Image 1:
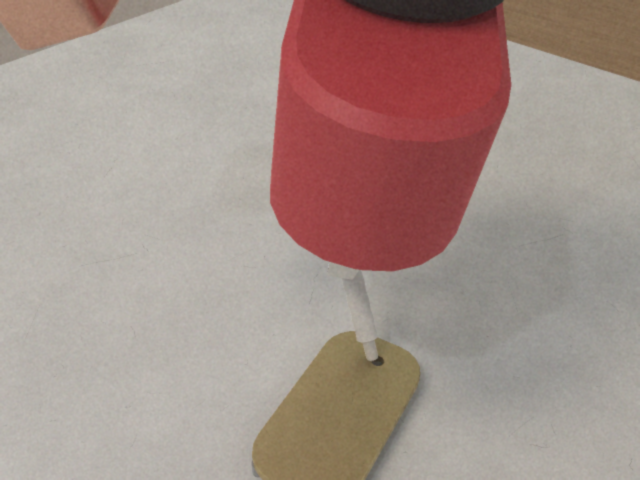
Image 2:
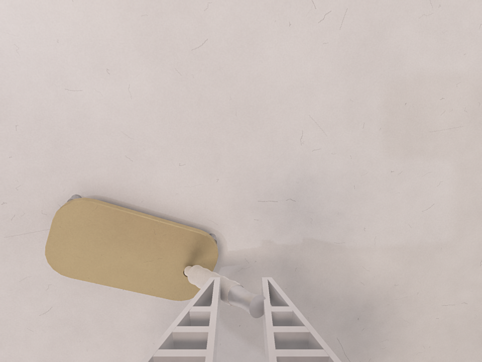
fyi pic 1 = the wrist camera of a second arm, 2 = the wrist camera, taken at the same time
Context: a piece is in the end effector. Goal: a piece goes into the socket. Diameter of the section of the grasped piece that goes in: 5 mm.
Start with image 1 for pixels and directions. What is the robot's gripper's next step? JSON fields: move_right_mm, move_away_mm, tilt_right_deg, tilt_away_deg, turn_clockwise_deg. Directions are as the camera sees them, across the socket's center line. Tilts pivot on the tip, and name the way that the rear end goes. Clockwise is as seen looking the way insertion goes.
{"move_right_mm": 2.2, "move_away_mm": 0.2, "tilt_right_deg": 18, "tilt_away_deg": -26, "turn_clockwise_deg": 0}
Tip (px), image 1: (372, 358)
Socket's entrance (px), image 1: (377, 360)
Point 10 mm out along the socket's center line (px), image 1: (379, 344)
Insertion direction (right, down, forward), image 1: [-0.02, 0.77, 0.64]
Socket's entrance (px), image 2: (188, 272)
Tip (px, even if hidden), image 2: (188, 270)
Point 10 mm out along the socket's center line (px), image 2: (188, 285)
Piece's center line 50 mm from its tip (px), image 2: (242, 298)
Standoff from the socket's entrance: 1.2 mm
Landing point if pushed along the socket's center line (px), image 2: (188, 269)
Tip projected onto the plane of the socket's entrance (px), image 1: (372, 360)
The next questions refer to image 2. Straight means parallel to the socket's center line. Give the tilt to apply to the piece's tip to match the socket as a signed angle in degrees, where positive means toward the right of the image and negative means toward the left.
+24°
